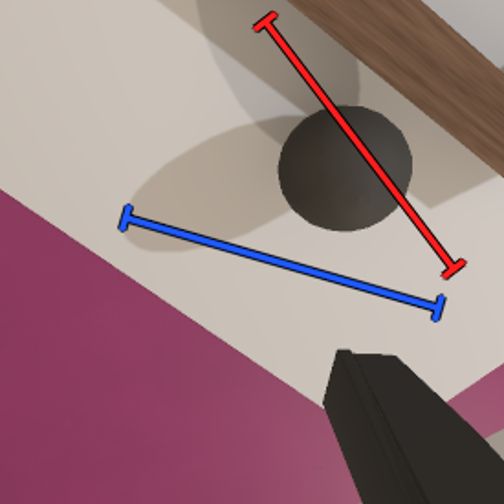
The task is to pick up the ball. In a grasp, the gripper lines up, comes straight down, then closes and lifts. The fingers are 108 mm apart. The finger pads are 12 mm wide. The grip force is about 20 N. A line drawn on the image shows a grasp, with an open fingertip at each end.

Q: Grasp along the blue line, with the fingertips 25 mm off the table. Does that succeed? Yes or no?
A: No
